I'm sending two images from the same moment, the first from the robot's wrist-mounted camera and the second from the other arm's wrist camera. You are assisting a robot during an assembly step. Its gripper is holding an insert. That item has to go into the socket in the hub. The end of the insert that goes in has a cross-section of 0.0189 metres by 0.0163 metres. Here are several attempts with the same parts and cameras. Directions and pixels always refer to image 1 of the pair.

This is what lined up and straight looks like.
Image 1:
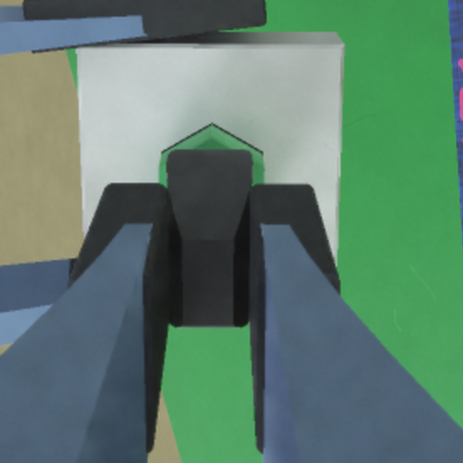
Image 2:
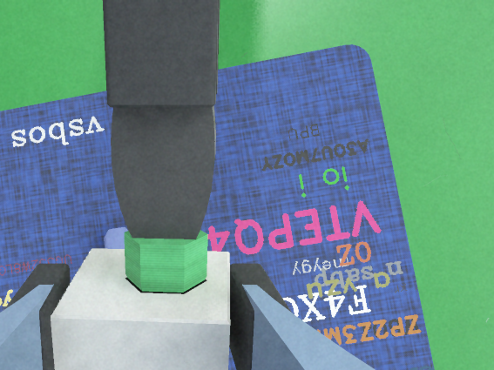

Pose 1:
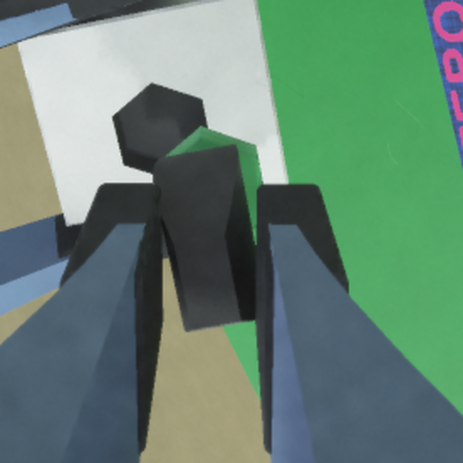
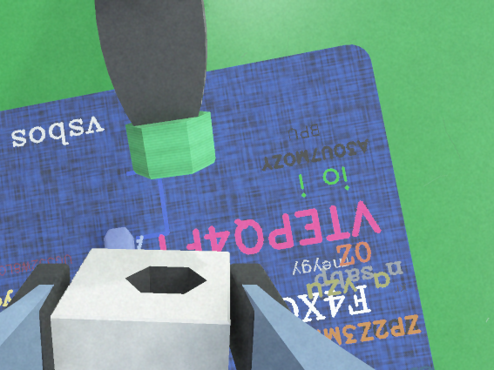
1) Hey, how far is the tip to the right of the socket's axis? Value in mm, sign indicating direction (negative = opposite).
7.9
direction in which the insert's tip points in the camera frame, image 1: [0.00, -0.32, 0.95]

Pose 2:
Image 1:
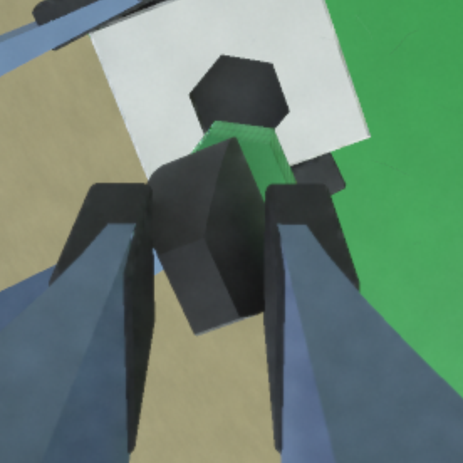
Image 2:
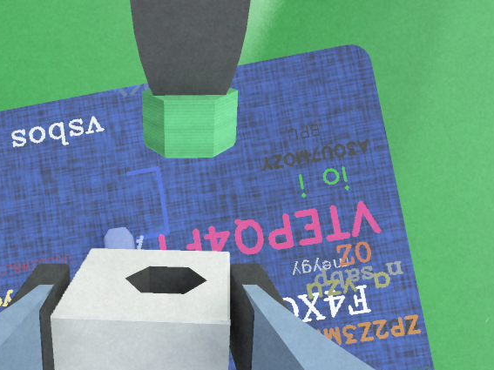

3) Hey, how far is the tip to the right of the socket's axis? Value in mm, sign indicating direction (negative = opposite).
-0.3

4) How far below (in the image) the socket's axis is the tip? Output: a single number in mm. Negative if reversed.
5.7
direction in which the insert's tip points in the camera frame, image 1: [0.11, -0.36, 0.93]
